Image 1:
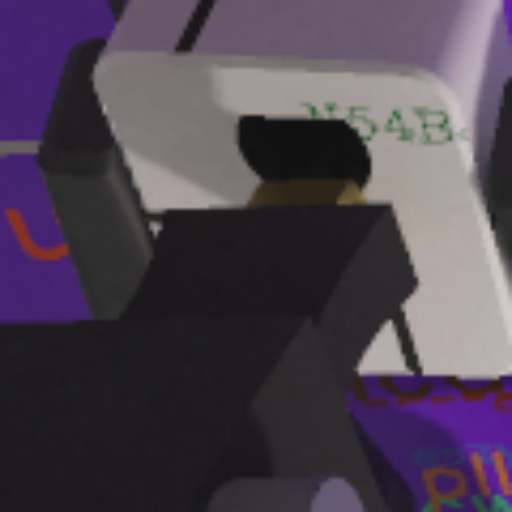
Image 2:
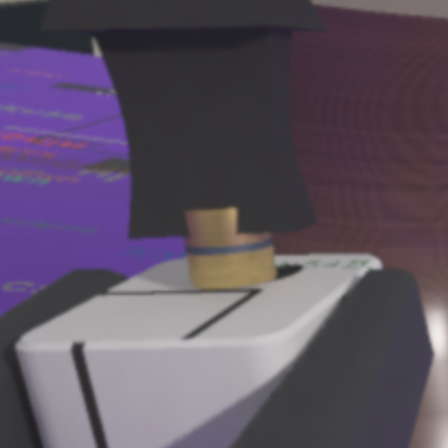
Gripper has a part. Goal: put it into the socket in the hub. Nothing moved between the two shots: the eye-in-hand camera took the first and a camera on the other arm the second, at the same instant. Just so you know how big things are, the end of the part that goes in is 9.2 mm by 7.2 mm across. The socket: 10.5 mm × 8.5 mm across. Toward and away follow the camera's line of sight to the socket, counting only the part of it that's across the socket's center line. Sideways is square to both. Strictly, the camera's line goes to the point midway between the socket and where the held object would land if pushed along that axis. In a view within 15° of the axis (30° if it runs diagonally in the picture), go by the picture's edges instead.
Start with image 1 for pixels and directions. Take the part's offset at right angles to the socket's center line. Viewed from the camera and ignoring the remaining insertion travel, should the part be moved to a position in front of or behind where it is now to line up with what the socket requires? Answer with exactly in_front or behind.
in_front
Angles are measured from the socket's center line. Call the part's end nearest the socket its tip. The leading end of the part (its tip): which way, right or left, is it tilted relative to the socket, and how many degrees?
Right, 4°
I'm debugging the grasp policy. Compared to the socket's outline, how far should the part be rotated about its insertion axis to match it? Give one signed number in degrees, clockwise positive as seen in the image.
5°
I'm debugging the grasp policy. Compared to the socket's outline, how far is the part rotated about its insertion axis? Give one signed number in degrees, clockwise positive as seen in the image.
-5°
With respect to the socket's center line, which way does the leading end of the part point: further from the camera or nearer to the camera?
further
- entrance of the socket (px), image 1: (304, 151)
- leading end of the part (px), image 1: (316, 206)
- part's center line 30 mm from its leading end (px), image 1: (192, 429)
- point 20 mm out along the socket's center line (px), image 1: (234, 317)
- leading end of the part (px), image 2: (234, 281)
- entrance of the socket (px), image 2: (257, 272)
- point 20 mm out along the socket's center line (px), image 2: (225, 112)
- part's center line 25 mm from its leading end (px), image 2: (201, 70)
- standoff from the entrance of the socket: 0 mm
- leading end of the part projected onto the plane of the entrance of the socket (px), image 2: (235, 285)
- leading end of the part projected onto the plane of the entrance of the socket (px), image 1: (318, 202)
